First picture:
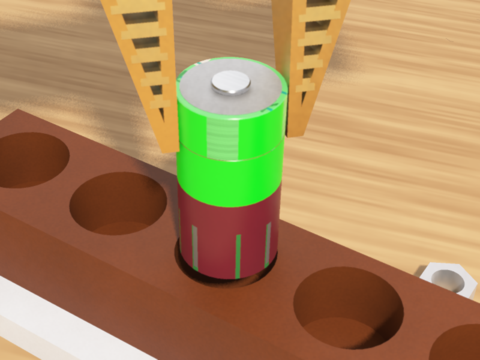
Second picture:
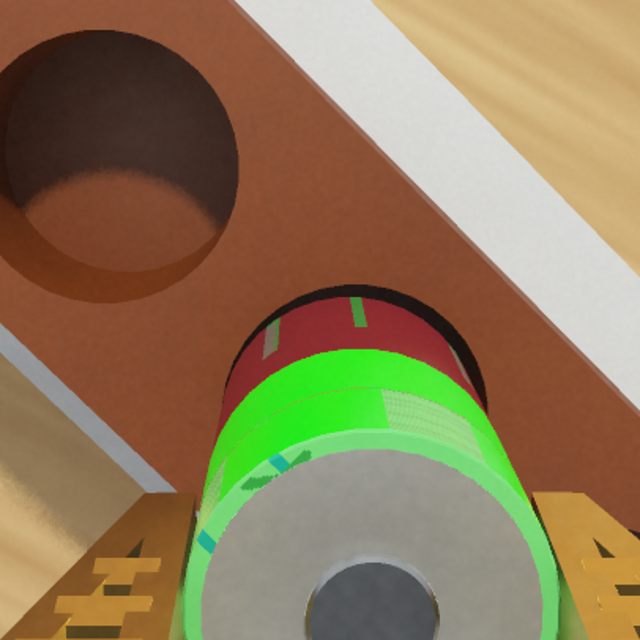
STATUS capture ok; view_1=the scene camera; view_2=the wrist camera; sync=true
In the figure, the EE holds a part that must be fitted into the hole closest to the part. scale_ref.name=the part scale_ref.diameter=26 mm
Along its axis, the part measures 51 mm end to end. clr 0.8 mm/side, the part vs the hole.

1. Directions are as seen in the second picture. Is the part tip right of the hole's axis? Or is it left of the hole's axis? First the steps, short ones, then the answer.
Leading end at [348, 421], hole at [354, 416]
Gap along the axis ≈ 2.0 mm
Pushed straight in, it lands at [348, 416]
Its miss has a component of 6.8 px left
Scale that way ≈ 9.66 px/mm
Offset = 6.8 / 9.66 = 0.7 mm
Final answer: Left

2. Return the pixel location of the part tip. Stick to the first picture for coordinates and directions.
[228, 244]

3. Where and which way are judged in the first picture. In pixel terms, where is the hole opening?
[226, 250]

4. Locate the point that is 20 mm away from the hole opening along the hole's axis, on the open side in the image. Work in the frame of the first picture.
[226, 193]

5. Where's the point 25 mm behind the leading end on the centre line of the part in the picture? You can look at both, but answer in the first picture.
[229, 171]

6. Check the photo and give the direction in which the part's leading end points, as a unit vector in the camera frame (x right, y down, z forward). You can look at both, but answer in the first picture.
[-0.02, 0.78, 0.63]

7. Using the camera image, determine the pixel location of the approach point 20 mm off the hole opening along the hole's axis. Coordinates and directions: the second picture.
[362, 473]

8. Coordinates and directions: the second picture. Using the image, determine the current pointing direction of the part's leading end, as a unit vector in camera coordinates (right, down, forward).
[0.00, -0.16, 0.99]

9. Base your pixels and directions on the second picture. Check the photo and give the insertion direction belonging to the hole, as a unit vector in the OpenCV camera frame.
[0.00, -0.16, 0.99]

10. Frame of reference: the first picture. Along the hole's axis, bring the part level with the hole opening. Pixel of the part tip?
[228, 250]

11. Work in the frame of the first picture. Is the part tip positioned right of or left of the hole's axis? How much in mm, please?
0.7 mm right

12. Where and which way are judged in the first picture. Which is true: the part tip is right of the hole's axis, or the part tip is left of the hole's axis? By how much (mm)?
0.7 mm right
